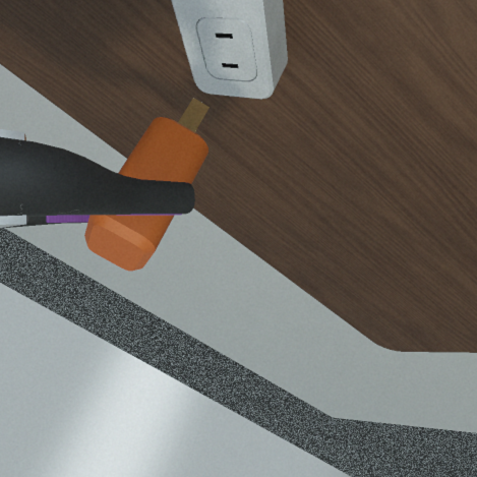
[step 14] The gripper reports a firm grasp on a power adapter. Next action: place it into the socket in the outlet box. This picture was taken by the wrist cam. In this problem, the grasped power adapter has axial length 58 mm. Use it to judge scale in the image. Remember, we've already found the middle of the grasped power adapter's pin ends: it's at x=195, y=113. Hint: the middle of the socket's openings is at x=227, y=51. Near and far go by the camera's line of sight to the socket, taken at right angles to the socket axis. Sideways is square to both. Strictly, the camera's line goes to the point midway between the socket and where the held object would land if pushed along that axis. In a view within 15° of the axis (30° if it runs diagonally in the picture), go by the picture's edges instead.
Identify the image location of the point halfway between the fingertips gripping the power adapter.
x=148, y=204

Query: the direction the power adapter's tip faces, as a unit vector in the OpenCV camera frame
[0.39, -0.77, 0.50]

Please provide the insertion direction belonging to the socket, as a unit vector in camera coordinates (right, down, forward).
[0.40, -0.78, 0.49]

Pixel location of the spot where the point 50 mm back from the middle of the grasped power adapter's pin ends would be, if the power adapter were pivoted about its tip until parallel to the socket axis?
x=127, y=227

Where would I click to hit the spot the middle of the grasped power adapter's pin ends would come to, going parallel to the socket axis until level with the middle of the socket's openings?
x=224, y=65

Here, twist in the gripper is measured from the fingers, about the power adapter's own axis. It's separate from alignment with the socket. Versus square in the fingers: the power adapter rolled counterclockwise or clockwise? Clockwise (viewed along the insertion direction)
Counterclockwise

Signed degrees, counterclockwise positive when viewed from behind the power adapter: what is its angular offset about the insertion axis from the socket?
-34

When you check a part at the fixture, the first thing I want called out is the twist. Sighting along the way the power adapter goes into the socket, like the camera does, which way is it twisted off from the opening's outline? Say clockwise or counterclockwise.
clockwise

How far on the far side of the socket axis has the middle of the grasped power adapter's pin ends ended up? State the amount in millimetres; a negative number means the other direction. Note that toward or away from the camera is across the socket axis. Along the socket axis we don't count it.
6.9

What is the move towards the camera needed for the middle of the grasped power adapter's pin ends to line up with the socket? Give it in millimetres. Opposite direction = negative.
6.9

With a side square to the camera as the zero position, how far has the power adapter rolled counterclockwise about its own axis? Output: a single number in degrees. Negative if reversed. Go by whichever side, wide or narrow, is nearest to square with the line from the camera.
2
